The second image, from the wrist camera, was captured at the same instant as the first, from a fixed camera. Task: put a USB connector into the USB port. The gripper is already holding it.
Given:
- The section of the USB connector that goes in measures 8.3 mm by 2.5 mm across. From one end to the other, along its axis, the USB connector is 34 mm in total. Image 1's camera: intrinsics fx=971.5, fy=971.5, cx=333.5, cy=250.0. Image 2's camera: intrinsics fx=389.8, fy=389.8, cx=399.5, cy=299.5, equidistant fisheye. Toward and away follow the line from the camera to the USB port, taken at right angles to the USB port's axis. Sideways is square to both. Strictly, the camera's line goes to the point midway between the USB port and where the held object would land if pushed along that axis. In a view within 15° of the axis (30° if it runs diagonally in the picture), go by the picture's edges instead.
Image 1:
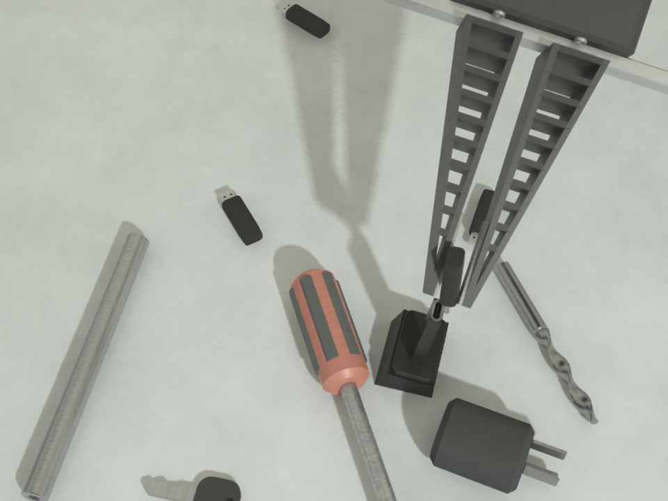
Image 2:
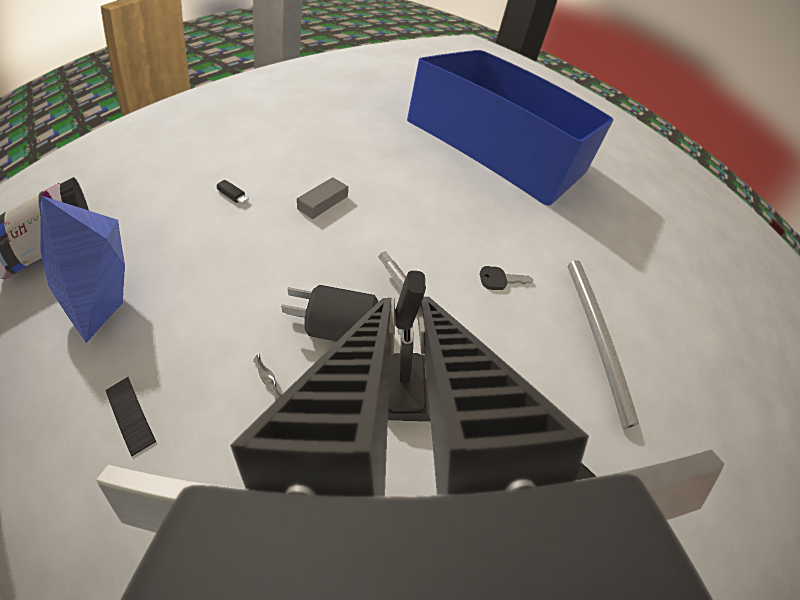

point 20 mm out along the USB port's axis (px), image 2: (409, 307)
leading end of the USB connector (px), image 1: (447, 306)
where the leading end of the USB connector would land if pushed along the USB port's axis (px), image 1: (444, 312)
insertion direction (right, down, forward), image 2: [-0.02, 0.60, 0.80]
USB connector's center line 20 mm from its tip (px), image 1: (452, 278)
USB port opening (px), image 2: (407, 333)
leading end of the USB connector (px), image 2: (400, 327)
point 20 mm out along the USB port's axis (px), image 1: (448, 286)
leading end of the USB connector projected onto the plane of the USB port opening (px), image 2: (400, 333)
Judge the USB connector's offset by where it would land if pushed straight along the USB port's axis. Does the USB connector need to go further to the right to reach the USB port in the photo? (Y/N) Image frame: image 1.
N
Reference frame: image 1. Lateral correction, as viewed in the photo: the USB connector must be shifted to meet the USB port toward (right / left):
Left
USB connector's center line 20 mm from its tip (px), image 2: (409, 302)
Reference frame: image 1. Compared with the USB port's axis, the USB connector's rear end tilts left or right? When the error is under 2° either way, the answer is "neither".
left
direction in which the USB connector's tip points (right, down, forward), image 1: [0.01, 0.61, 0.79]
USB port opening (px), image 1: (437, 310)
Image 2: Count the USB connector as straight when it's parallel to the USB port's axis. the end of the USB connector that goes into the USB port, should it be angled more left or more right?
right
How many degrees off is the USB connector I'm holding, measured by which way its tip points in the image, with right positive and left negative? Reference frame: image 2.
-9°
